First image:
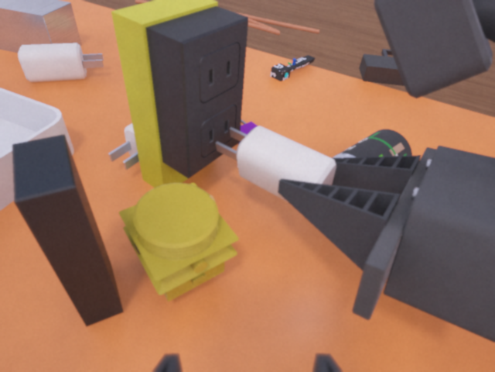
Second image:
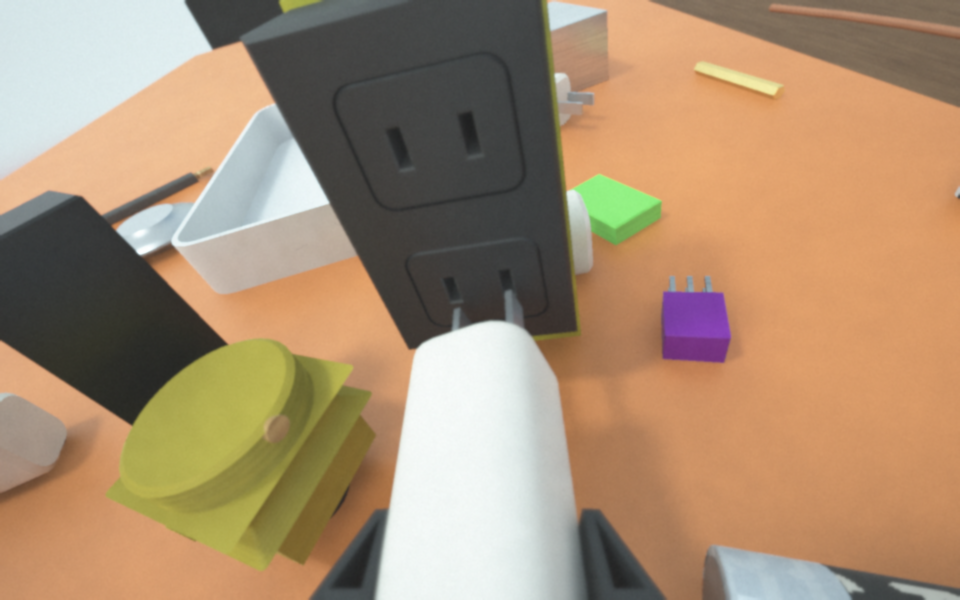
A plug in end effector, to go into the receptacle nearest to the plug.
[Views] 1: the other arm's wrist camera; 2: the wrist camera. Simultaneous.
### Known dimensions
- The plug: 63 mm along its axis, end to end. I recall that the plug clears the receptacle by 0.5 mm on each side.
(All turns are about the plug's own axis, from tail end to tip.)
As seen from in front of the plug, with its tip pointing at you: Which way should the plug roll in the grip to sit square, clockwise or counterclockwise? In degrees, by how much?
counterclockwise, 25.6 degrees

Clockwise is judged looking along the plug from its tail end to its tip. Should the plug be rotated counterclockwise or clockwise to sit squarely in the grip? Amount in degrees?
clockwise, 25.6 degrees

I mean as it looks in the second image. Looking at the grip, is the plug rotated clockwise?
no
